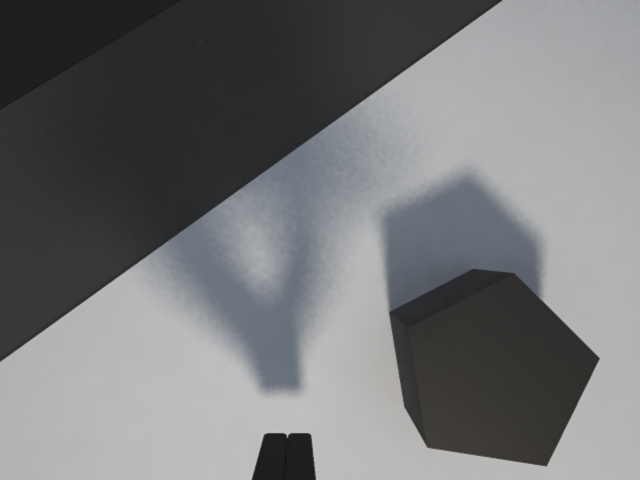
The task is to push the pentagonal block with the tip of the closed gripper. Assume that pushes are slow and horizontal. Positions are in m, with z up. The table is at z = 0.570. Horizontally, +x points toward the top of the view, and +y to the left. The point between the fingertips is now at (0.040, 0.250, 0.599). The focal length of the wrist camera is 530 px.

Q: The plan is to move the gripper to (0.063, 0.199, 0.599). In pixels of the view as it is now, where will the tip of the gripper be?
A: (456, 381)

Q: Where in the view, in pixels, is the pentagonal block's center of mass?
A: (478, 360)

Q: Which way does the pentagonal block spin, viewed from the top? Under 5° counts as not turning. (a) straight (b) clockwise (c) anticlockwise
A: a

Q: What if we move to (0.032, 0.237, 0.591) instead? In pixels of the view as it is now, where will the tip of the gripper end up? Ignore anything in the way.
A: (328, 476)

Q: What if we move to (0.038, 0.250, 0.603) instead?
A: (287, 471)
